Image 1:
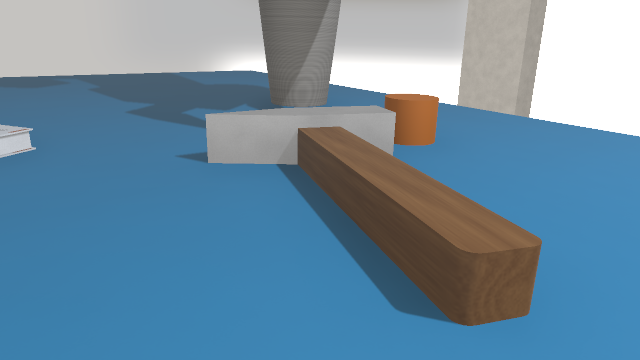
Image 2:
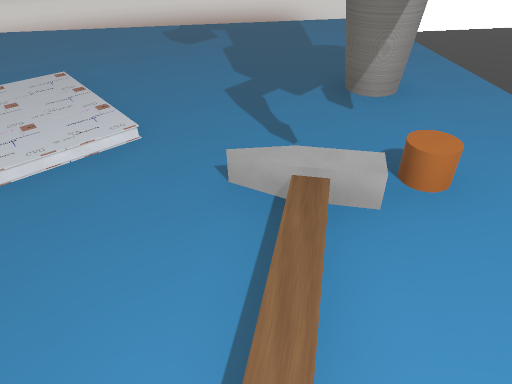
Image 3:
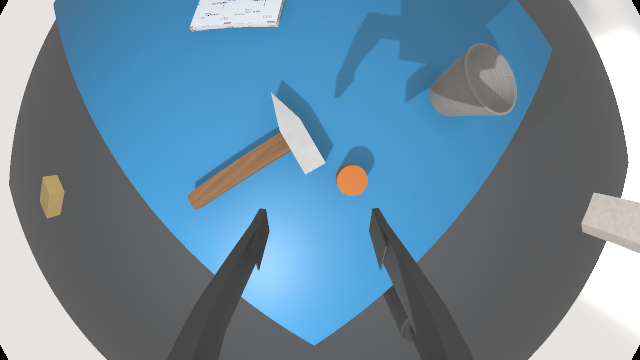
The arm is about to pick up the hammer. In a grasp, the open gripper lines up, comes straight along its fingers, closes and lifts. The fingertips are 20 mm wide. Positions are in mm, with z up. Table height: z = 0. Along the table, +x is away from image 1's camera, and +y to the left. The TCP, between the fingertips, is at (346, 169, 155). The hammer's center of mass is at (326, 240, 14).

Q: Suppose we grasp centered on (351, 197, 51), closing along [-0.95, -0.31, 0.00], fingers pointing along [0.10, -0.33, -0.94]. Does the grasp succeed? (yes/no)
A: no
